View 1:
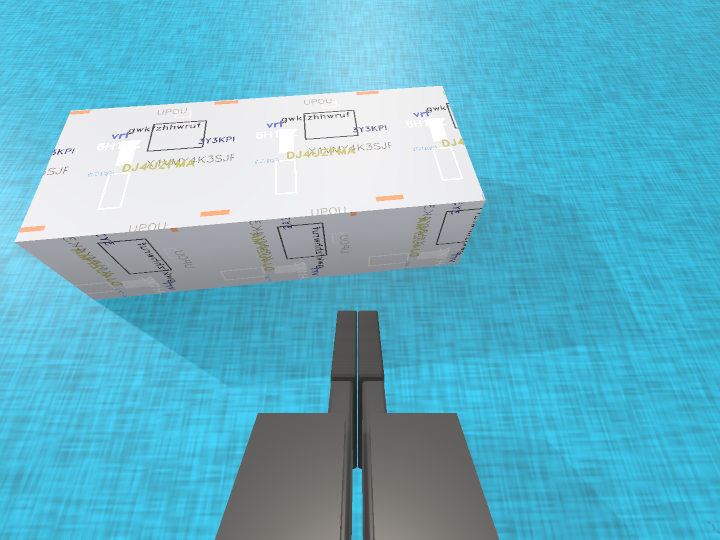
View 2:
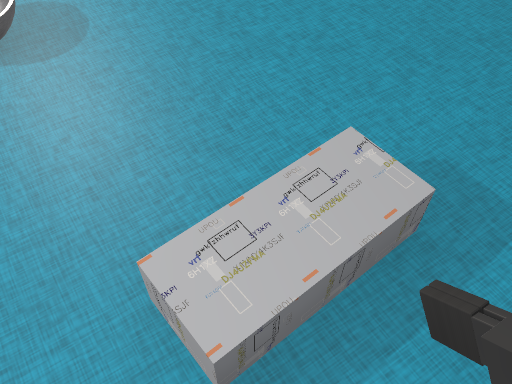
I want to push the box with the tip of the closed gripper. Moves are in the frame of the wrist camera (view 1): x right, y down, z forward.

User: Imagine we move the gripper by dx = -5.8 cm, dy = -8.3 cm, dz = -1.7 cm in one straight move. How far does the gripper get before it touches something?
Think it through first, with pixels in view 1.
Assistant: Path of the gripper's tip: (357, 350) to (117, 22)
Height above the table: 2.3 cm to 8.0 cm
Nothing is in the way.
Answer: All the way
